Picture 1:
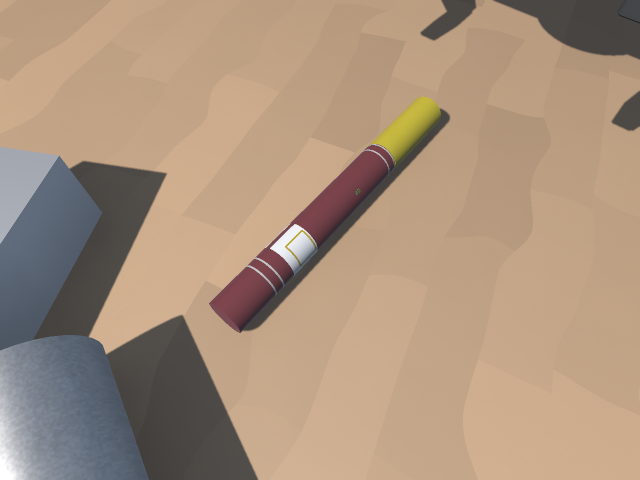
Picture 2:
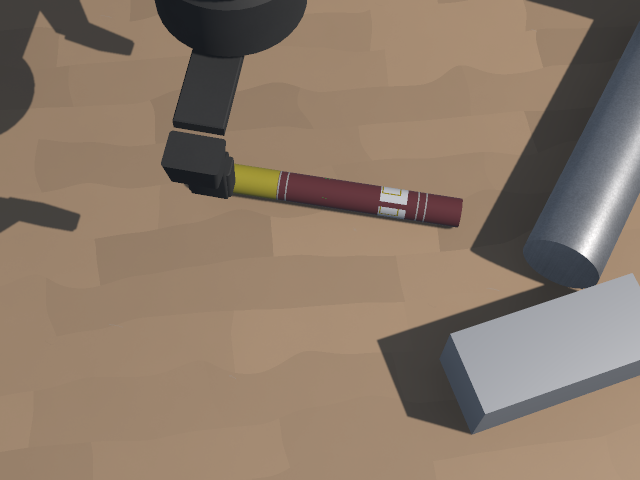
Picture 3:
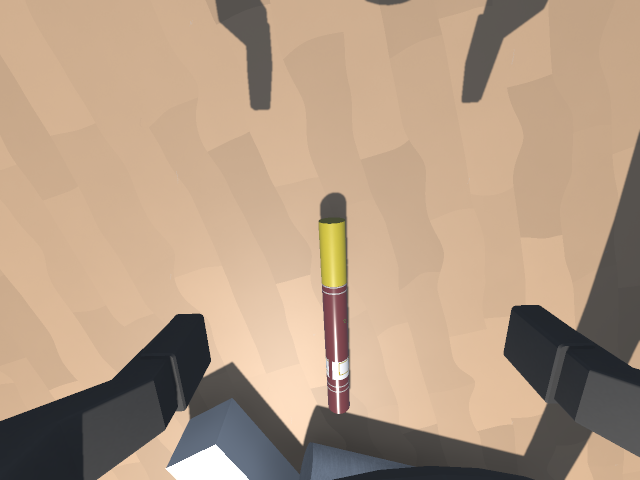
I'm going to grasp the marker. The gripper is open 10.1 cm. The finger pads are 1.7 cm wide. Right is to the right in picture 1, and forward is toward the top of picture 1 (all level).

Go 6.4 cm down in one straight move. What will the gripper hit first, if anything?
Nothing
